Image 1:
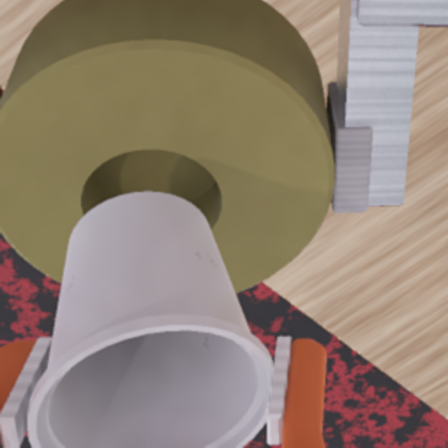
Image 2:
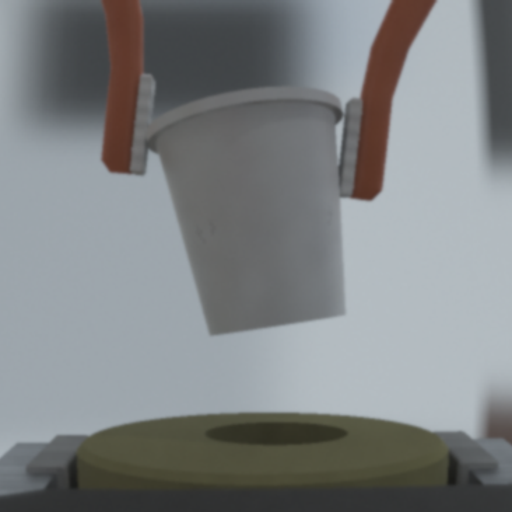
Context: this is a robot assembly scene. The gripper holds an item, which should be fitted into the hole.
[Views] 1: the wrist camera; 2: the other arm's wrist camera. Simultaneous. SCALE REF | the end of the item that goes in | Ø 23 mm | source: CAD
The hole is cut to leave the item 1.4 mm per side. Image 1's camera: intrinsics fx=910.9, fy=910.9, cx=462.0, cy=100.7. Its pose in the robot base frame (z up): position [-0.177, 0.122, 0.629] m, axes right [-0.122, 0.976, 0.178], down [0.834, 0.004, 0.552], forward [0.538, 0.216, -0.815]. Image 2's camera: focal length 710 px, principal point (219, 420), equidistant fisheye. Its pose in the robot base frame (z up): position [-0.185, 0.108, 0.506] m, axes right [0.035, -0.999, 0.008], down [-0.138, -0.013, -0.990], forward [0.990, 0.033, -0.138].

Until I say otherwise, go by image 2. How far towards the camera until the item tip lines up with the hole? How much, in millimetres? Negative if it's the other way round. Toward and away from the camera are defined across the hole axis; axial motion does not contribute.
-6.6
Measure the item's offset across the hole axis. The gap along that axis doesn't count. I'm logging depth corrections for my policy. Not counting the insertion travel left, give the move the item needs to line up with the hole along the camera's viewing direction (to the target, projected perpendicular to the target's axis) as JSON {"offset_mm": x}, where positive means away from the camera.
{"offset_mm": 6.6}
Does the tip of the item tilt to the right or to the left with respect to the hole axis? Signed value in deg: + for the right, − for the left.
8
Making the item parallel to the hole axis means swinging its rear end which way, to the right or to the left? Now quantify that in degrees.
8° right
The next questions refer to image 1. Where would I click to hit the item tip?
(141, 245)
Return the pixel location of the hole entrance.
(152, 203)
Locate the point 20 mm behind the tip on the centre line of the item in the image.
(150, 331)
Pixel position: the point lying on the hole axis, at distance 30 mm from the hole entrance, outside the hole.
(139, 319)
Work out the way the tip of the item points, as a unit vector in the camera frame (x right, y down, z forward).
[-0.34, -0.54, 0.77]
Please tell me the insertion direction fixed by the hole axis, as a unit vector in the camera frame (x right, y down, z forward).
[-0.20, -0.55, 0.81]
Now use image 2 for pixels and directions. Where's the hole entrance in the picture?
(276, 432)
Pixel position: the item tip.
(277, 324)
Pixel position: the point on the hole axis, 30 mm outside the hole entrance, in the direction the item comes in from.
(274, 262)
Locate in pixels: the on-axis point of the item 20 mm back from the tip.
(258, 207)
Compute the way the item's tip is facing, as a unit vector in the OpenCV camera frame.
[0.16, 0.98, 0.14]
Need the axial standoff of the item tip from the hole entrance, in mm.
19.1
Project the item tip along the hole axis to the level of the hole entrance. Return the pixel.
(278, 438)
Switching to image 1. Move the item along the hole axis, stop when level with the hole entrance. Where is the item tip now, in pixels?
(150, 176)
